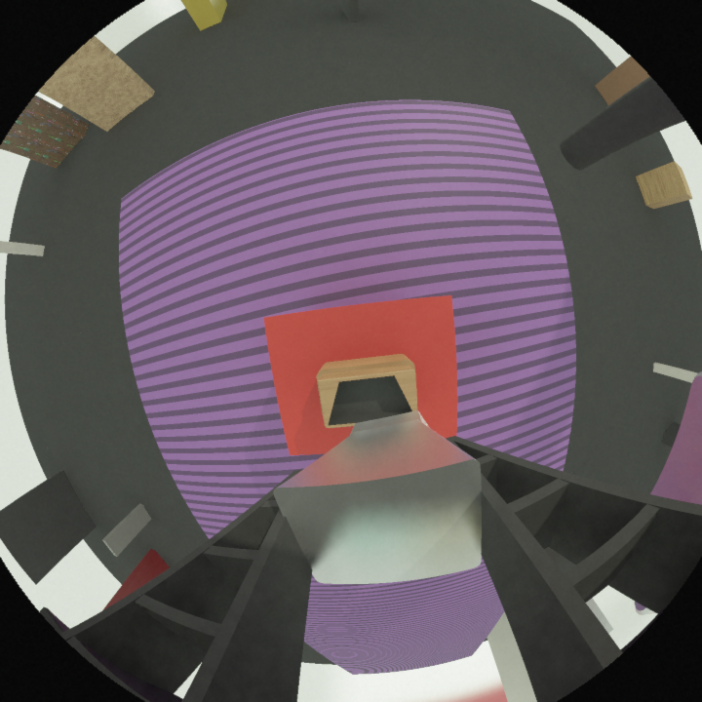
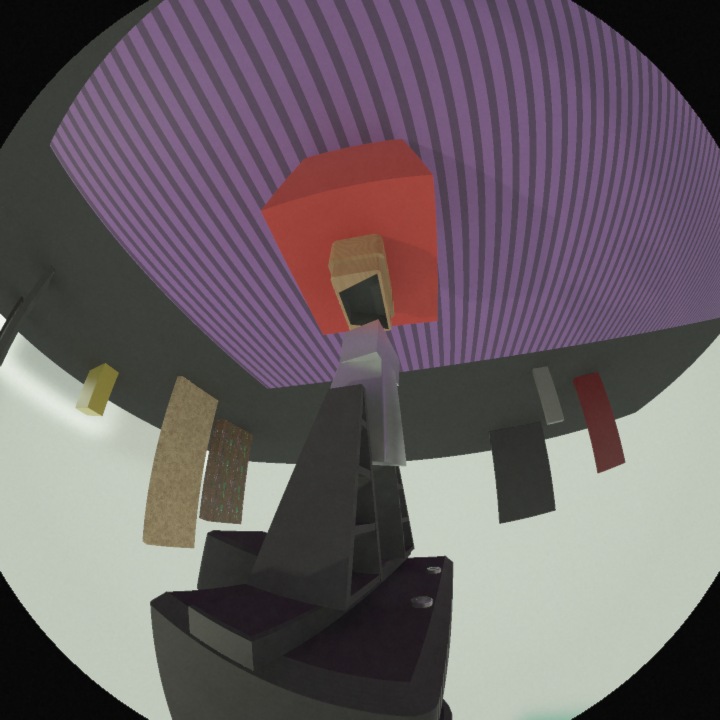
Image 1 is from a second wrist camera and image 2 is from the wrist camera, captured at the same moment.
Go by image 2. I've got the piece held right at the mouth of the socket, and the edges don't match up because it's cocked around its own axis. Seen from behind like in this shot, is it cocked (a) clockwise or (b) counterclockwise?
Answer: b
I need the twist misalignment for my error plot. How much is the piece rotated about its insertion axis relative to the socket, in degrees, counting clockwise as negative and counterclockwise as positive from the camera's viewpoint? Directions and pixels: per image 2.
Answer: 7.5°
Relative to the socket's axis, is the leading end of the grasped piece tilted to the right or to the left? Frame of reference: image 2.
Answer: Right
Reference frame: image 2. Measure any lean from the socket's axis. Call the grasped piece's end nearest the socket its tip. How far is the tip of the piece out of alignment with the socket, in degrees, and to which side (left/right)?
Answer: 4.3 degrees, right
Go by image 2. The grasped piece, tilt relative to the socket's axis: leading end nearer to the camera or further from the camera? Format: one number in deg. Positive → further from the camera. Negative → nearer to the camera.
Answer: -8.5
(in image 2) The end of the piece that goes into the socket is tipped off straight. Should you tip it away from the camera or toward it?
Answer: away
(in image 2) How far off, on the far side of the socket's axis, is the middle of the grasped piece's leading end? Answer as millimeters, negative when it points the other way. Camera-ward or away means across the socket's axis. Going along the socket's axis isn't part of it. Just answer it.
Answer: -6.1
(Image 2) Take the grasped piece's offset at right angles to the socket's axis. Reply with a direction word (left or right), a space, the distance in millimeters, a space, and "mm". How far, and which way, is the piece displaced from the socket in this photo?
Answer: right 3.1 mm
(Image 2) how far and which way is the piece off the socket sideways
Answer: 3.1 mm right
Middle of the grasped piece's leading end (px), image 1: [391, 437]
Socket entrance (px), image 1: [369, 400]
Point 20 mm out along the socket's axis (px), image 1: [371, 421]
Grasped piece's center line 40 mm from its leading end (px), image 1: [386, 524]
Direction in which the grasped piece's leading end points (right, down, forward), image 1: [0.17, -0.06, 0.98]
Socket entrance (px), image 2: [364, 306]
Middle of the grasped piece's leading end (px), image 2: [371, 342]
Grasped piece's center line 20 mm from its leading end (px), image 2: [367, 393]
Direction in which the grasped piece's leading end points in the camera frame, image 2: [0.09, -0.91, 0.41]
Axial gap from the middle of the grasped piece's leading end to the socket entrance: 25.2 mm
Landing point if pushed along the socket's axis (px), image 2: [371, 297]
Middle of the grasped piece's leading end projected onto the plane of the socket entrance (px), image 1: [383, 408]
